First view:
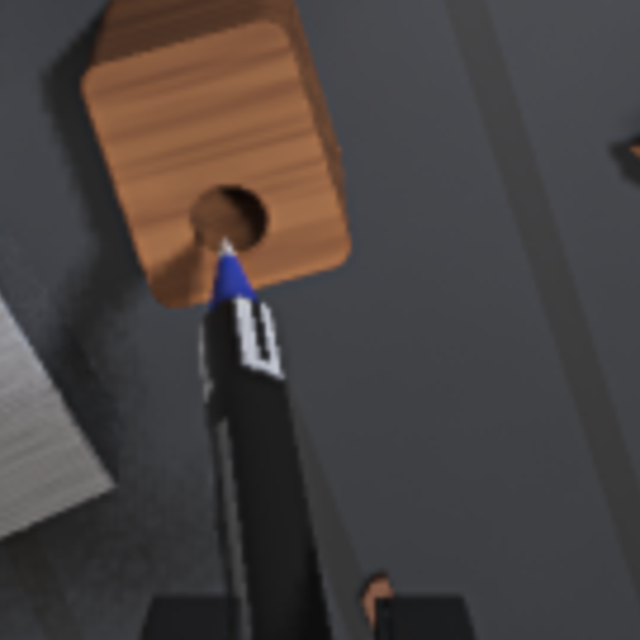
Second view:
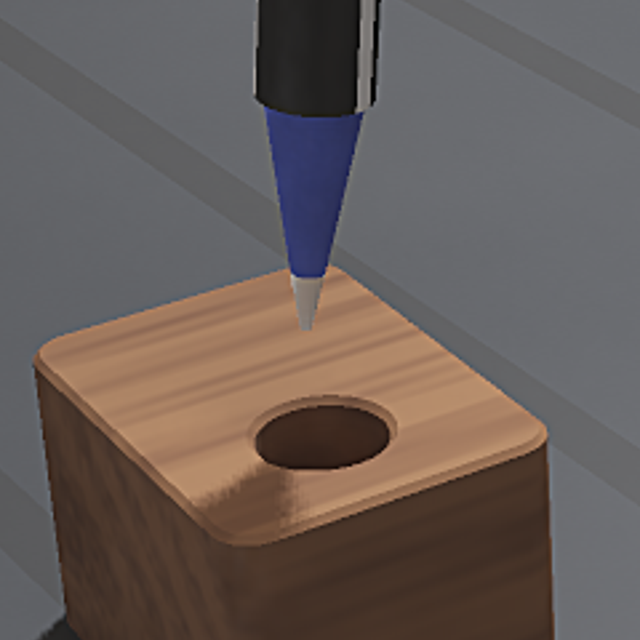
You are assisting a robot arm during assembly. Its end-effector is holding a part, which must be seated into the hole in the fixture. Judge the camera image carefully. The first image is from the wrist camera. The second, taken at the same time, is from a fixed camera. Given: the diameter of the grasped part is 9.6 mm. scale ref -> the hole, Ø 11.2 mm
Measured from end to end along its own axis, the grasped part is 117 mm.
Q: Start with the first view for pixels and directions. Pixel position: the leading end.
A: (224, 243)

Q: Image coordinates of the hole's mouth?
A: (228, 223)

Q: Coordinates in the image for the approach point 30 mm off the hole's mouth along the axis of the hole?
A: (221, 351)

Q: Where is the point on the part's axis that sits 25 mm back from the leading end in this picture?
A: (240, 354)

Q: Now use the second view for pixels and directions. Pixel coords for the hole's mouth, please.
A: (322, 432)

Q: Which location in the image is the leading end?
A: (305, 328)

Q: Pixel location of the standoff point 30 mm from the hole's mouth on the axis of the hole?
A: (295, 98)

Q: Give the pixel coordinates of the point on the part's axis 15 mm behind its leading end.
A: (312, 159)

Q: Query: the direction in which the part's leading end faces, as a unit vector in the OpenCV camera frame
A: [-0.08, 0.89, 0.44]

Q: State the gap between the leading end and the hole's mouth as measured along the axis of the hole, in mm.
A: 8.7 mm

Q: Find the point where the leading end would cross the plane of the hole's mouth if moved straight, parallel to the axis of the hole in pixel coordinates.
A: (313, 420)

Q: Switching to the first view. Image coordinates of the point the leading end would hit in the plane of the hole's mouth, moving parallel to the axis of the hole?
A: (226, 210)

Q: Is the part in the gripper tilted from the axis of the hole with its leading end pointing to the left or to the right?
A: left

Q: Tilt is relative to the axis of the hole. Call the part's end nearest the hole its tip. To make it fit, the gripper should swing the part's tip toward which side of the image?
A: Right

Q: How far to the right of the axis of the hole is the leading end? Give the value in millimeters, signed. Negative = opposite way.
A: -0.4

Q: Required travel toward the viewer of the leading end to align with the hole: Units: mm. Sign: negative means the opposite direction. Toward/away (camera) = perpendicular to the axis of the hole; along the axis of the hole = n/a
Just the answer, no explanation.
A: -2.1

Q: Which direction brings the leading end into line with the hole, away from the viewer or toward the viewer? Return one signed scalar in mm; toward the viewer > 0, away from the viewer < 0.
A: -2.1
